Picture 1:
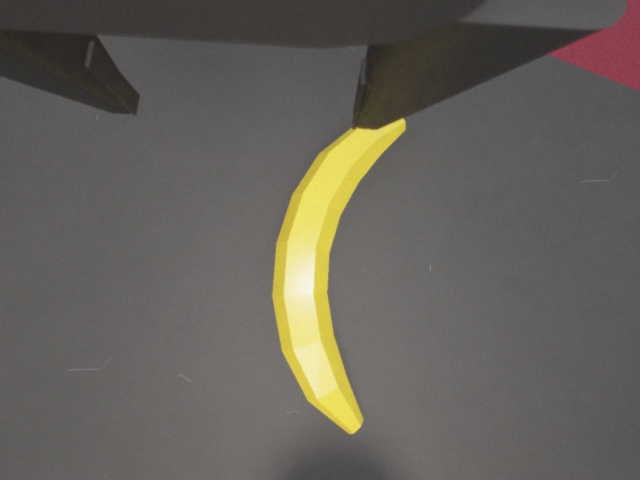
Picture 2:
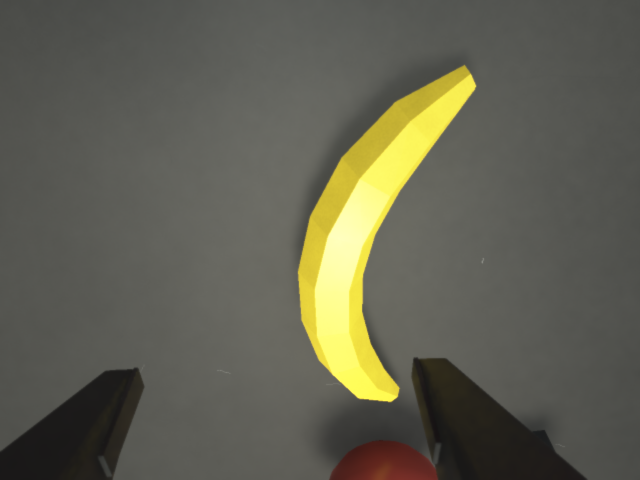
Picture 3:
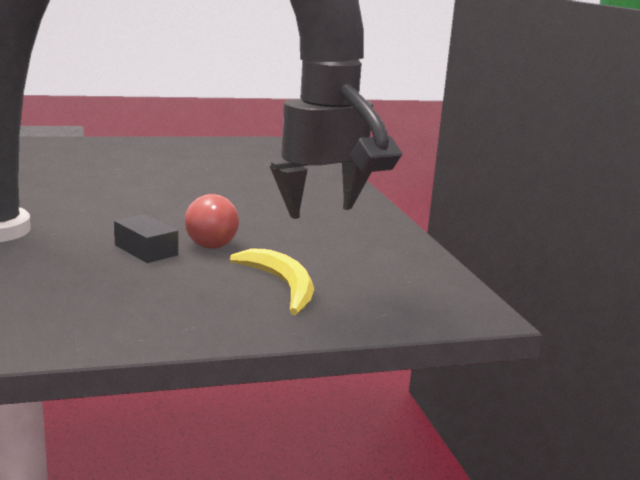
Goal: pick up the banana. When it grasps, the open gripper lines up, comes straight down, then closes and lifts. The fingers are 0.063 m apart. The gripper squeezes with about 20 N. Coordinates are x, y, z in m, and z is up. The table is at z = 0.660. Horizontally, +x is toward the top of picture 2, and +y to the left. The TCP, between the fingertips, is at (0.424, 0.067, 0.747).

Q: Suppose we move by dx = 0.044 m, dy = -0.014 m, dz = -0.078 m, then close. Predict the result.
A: A finger hits the banana on the way in.
